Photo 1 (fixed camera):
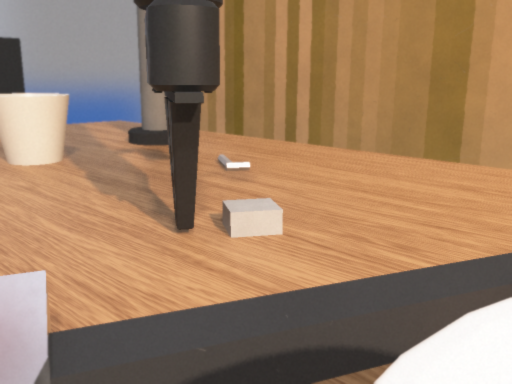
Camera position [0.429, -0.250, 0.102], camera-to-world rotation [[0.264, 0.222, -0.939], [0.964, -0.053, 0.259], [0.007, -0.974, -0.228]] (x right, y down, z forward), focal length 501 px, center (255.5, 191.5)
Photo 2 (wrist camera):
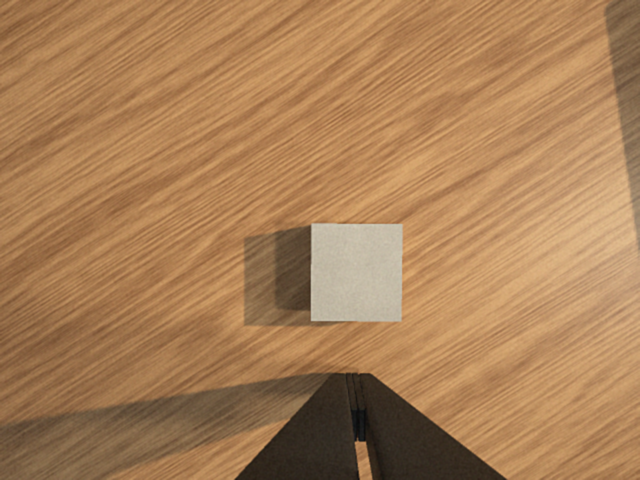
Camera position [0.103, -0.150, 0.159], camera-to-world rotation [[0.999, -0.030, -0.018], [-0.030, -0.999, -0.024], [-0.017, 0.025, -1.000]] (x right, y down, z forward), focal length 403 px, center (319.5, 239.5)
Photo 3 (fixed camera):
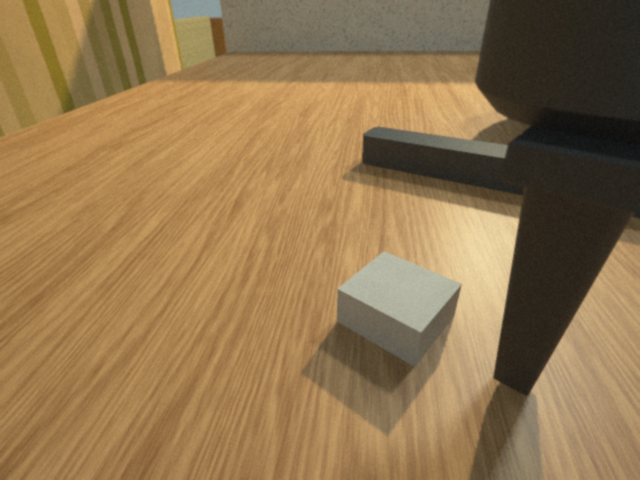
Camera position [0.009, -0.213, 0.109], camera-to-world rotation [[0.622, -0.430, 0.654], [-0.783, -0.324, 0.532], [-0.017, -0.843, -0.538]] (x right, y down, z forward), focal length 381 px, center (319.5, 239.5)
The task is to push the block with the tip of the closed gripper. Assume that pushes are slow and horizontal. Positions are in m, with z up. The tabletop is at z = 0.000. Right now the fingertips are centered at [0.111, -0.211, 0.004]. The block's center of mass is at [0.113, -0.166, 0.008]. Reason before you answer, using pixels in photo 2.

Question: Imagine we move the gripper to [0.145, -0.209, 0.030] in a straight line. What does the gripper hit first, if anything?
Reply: Path of the gripper's tip: [351, 385] to [462, 408]
Height above the table: 0.004 m to 0.030 m
Nothing is in the way.
Answer: Nothing
